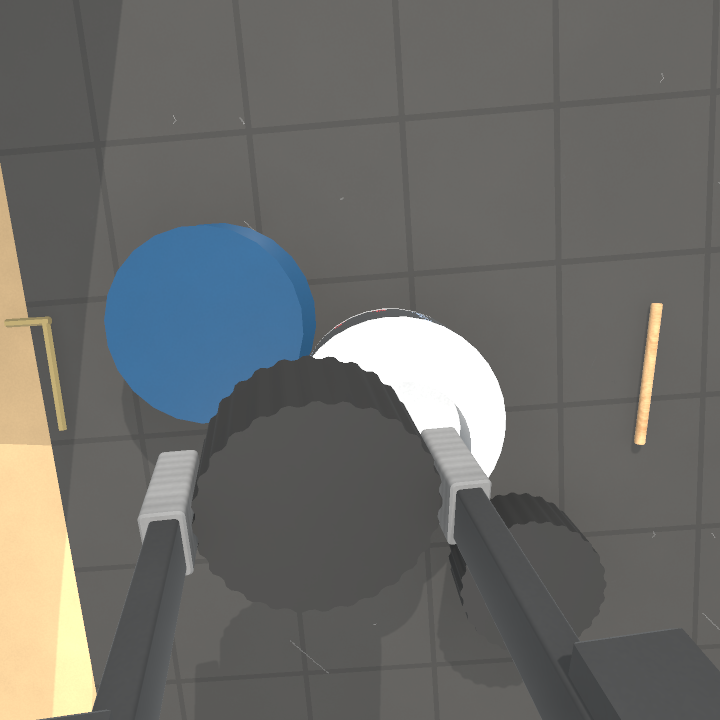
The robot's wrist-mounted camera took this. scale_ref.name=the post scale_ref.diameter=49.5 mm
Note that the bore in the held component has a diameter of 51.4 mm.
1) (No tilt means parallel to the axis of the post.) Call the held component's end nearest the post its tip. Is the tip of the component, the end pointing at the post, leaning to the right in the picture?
No

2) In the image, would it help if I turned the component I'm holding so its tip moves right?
Yes

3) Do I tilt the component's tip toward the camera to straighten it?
No.

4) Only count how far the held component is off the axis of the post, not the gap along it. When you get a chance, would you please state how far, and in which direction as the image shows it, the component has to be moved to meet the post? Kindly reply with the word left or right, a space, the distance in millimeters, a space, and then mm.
right 26 mm

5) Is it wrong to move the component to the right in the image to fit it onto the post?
No

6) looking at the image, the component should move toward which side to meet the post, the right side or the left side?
the right side

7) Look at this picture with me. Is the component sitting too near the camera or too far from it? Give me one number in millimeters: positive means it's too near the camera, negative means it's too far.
+6 mm

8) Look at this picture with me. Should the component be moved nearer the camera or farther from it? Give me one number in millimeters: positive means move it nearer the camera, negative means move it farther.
-6 mm

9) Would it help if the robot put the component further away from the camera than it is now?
Yes
